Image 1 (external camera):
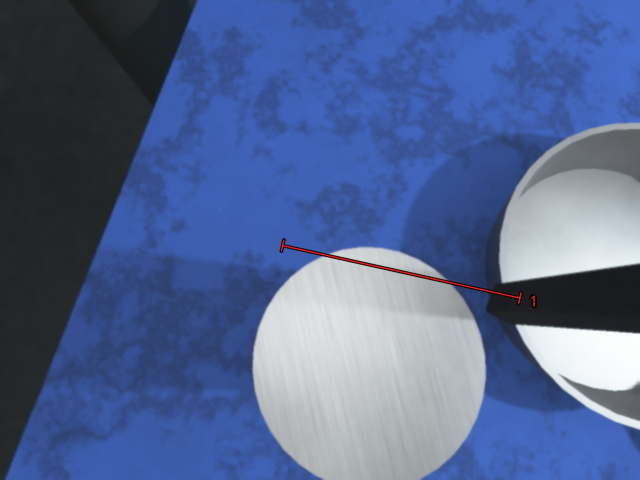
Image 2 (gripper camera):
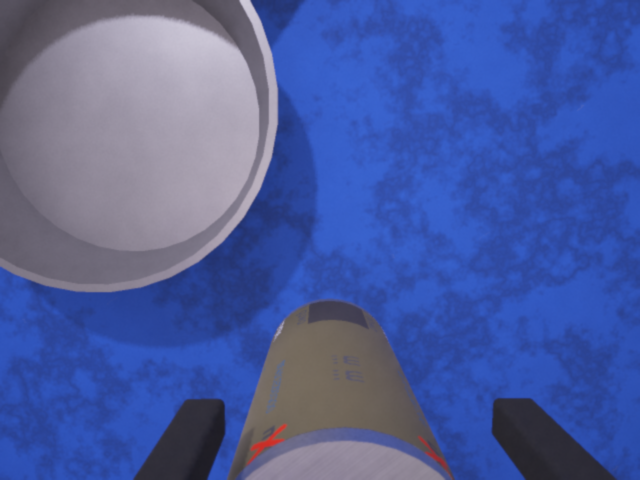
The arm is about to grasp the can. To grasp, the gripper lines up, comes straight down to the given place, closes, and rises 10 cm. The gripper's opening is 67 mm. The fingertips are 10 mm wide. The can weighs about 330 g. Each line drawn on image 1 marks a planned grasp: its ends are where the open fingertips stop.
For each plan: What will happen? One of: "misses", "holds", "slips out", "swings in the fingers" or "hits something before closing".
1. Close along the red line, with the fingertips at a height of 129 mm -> misses
